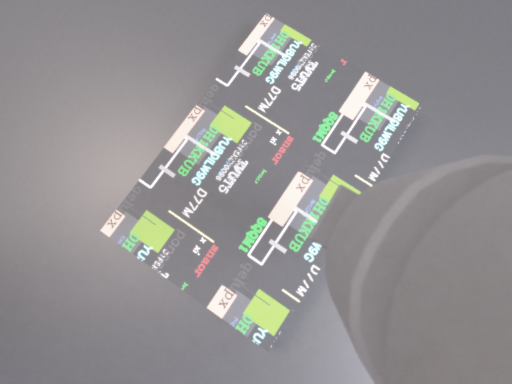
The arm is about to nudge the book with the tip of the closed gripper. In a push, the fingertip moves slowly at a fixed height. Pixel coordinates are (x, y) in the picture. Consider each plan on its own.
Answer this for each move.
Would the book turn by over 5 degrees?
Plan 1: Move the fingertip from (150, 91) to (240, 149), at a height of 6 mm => No.
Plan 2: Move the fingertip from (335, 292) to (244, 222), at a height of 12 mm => Yes.
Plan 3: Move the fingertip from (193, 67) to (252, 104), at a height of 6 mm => Yes.
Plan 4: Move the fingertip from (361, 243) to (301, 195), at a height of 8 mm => No.
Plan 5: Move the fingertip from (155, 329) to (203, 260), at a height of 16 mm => No.
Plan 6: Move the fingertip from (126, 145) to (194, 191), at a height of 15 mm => Yes.
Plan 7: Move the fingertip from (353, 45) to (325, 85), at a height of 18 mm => No.
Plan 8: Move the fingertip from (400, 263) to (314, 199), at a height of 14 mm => No.
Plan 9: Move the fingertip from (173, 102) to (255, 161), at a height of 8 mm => No.
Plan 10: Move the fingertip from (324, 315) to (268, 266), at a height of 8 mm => Yes.
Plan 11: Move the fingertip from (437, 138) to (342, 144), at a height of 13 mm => Yes.
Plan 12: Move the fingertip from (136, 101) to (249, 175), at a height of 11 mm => Yes.
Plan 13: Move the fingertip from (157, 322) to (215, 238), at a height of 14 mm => No.
